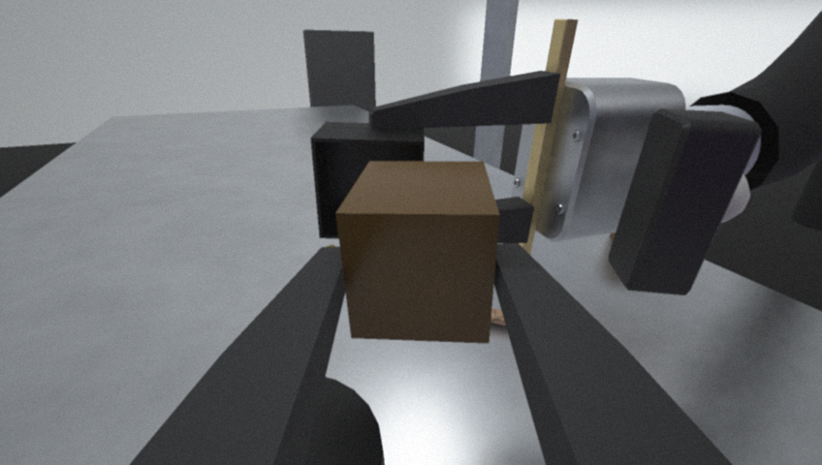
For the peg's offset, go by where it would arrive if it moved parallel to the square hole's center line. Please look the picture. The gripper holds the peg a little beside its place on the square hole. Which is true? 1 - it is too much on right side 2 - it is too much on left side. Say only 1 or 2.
1
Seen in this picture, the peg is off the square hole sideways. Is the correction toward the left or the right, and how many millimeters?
Toward the left, 21 mm
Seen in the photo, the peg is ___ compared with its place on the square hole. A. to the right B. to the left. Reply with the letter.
A
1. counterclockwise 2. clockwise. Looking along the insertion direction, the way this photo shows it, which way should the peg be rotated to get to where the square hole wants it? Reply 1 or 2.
2
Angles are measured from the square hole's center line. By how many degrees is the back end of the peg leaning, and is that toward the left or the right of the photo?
4.5°, toward the left.
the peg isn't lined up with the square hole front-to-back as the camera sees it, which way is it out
forward, toward the camera
